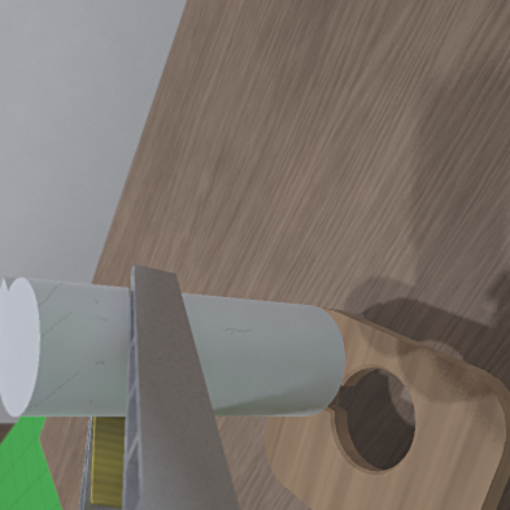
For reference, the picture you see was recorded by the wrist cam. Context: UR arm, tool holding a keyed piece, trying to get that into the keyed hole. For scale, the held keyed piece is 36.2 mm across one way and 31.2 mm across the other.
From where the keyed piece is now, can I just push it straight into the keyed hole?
No. Turn the keyed piece 23° counterclockwise, as seen from its tail end. Shift the keyed piece 1.68 cm down in the image and 0.82 cm farther from the camera. Then guide it straight in.
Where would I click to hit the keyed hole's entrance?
(370, 418)
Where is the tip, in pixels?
(303, 360)
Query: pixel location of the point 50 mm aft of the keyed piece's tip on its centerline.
(147, 353)
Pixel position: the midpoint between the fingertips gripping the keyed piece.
(132, 331)
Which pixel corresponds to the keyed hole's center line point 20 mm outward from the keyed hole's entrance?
(321, 419)
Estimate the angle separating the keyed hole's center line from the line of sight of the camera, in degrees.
43°
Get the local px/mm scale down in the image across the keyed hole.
3.2
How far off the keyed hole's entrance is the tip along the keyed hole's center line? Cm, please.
3.43 cm
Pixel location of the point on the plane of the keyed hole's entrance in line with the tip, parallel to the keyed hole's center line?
(391, 364)
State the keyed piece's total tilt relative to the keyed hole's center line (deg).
0°
